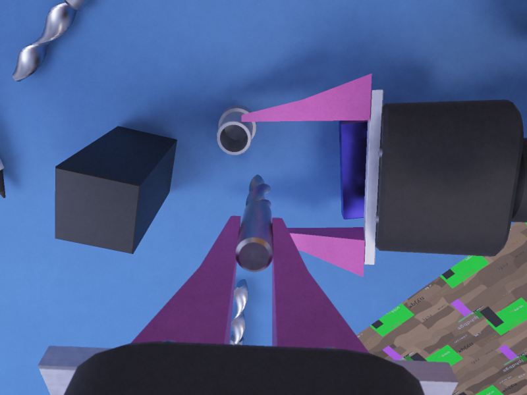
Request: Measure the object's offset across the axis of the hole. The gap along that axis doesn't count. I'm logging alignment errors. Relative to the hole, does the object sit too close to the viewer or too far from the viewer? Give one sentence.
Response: It sits too far from the viewer.

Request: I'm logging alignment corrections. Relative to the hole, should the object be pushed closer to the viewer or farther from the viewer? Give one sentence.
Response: It should be pushed closer to the viewer.

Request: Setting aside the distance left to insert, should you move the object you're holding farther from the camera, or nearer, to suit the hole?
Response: Nearer

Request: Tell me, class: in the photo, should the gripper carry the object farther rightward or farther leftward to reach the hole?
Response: It should carry it farther leftward.

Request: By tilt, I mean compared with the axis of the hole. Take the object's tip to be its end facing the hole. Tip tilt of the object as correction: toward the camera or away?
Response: As correction, the tip should be tilted 9° toward the camera.

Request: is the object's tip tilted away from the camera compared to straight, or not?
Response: yes

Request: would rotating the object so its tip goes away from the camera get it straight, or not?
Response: no

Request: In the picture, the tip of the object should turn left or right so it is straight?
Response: left

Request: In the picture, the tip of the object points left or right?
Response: right

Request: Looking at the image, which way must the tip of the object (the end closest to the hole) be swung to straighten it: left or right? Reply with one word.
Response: left
